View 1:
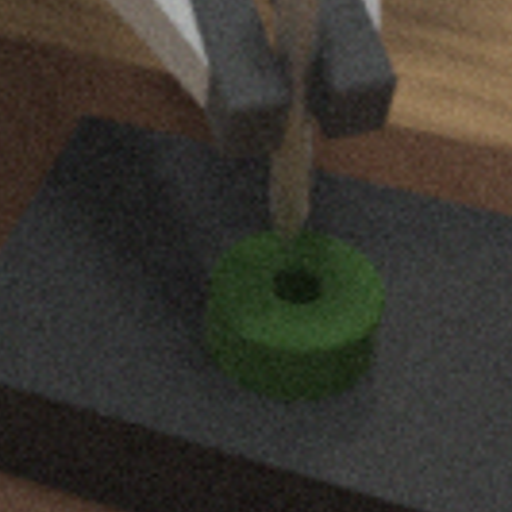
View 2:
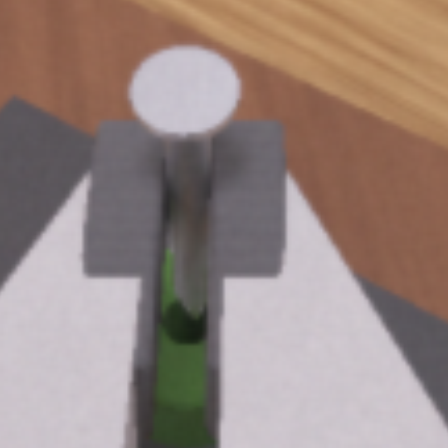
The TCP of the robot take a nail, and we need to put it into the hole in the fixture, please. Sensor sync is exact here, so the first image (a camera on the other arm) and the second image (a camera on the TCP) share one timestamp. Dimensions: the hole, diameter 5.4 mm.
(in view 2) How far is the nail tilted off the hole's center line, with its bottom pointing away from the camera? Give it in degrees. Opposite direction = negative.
4

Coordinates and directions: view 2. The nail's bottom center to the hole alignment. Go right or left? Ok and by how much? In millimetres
0.6 mm left

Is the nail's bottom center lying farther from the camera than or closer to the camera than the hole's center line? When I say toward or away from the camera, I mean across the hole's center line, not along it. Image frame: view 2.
Closer

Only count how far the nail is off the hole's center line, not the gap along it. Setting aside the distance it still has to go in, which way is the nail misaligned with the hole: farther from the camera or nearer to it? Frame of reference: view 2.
Nearer

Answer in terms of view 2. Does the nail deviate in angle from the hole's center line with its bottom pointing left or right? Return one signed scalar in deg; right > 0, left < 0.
-3

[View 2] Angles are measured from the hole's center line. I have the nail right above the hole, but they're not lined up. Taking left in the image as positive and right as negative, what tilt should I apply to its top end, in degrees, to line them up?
3°
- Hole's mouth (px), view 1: (297, 285)
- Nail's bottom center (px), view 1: (287, 252)
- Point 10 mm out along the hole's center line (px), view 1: (307, 215)
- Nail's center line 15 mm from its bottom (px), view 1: (292, 137)
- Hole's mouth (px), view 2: (189, 320)
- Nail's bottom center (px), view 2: (195, 316)
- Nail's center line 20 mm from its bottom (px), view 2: (190, 198)
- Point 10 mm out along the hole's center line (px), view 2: (181, 260)
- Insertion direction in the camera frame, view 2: [0.05, 0.75, 0.66]
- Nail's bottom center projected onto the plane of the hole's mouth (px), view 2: (198, 335)
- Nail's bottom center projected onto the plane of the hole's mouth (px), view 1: (284, 275)

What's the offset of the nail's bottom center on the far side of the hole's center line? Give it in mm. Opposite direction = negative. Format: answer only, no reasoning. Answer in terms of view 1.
1.2
